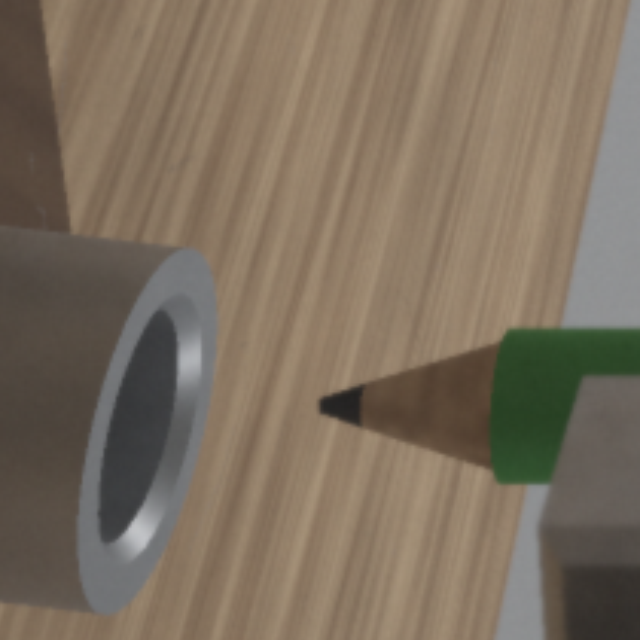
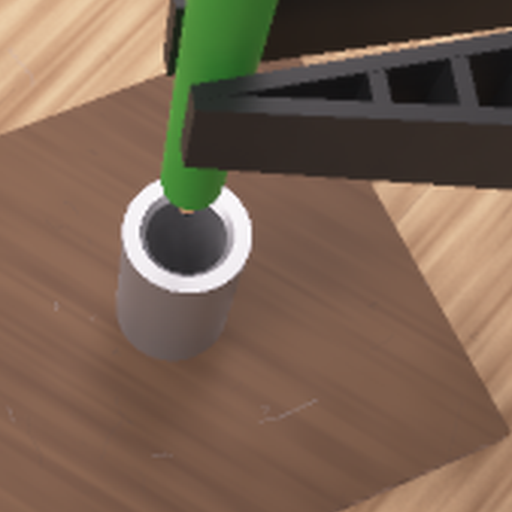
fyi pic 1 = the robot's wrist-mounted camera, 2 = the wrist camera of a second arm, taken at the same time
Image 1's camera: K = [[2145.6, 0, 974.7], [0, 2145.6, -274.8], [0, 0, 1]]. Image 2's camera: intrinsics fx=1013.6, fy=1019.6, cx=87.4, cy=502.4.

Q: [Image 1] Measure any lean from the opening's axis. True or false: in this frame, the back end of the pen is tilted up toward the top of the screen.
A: True
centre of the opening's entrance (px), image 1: (152, 426)
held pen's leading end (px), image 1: (320, 405)
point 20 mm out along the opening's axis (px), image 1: (443, 461)
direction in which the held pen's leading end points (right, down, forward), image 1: [-1.00, 0.00, -0.01]
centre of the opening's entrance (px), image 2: (187, 233)
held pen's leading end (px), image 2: (185, 213)
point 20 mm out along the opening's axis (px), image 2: (200, 172)
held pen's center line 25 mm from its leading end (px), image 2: (200, 143)
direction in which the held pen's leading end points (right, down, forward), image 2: [0.00, 0.13, 0.99]
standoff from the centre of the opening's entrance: 10.8 mm
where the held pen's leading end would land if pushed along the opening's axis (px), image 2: (179, 243)
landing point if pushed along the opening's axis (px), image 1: (164, 386)
